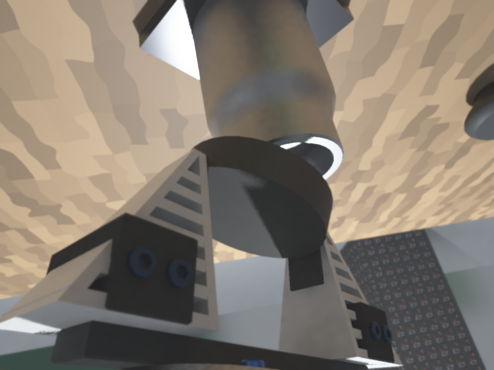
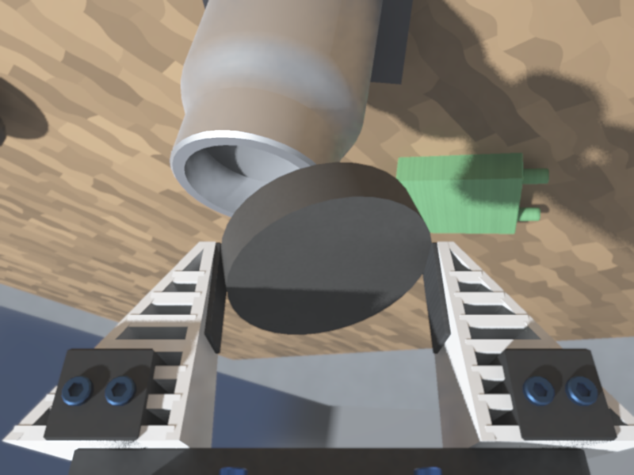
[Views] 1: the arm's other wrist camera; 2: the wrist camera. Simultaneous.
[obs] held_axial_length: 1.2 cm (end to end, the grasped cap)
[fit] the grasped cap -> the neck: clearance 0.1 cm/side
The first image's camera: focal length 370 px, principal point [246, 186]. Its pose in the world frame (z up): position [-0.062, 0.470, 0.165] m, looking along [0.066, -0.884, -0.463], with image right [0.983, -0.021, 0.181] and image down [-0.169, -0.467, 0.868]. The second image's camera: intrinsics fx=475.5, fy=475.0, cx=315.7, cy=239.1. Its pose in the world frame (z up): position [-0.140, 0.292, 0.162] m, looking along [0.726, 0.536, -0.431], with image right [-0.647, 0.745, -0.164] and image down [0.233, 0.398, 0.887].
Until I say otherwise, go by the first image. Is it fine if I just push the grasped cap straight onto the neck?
No. Swing the grasped cap's back end 26 degrees to the right and 12 degrees away from the viewer, pivoting on its leading end. Move the grasped cap 12 mm to the right and 18 mm away from the viewer. Then push it straight on.
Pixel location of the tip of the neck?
[286, 170]
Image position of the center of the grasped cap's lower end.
[256, 189]
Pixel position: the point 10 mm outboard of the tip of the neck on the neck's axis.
[293, 193]
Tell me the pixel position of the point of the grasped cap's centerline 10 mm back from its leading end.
[247, 213]
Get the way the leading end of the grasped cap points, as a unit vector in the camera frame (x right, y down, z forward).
[0.30, -0.79, 0.54]
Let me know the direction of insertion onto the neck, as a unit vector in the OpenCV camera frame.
[-0.18, -0.87, 0.46]
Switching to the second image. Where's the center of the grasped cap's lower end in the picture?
[320, 240]
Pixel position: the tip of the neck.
[251, 187]
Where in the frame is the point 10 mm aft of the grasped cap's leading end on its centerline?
[330, 269]
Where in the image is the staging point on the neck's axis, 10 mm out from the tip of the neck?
[243, 218]
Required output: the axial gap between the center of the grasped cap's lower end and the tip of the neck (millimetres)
14 mm
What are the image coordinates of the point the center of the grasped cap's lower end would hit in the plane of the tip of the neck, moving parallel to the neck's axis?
[328, 196]
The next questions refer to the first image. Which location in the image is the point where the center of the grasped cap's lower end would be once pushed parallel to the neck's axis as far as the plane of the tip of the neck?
[249, 156]
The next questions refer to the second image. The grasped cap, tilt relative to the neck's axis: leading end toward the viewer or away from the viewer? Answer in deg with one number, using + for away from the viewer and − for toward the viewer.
21
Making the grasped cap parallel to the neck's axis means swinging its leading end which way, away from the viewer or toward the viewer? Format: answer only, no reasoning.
toward
